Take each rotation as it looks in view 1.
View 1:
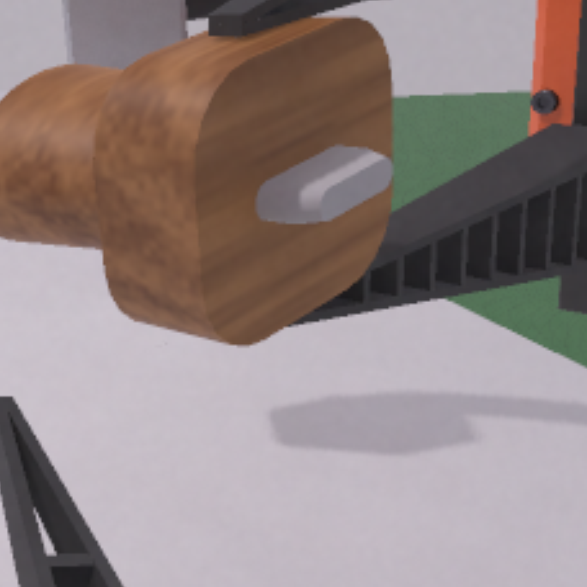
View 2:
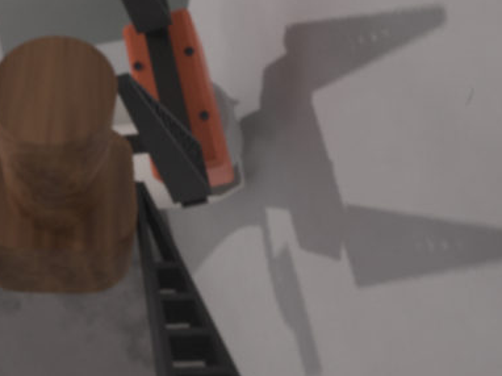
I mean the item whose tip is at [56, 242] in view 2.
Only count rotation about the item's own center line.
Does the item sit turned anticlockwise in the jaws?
yes
